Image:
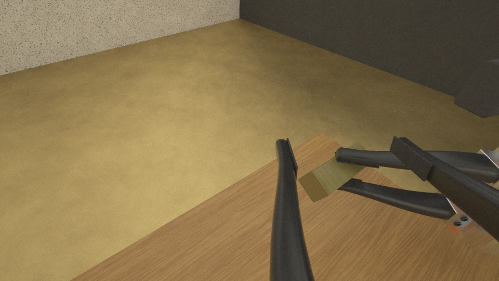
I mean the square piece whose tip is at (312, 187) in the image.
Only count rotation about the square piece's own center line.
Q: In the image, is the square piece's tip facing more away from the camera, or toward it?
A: toward
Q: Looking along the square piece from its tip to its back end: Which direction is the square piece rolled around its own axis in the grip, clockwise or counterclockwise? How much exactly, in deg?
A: clockwise, 23°
